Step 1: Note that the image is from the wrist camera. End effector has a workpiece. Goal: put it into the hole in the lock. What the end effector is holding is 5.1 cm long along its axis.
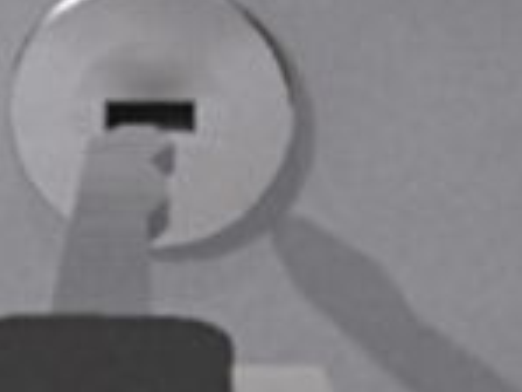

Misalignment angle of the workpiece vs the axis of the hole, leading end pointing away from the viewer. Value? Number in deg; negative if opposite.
-2.6
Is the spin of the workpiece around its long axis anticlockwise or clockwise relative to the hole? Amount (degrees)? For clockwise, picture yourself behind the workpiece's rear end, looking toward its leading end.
0.3 degrees clockwise
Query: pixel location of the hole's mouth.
(149, 115)
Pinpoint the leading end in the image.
(138, 140)
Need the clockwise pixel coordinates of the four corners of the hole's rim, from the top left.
(103, 98), (195, 99), (196, 132), (103, 131)
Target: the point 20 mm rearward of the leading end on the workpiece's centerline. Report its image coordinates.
(117, 255)
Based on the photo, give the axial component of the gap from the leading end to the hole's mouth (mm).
6.2
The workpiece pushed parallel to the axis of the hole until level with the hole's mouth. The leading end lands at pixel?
(143, 112)
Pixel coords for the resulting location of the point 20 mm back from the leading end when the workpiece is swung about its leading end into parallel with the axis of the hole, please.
(119, 245)
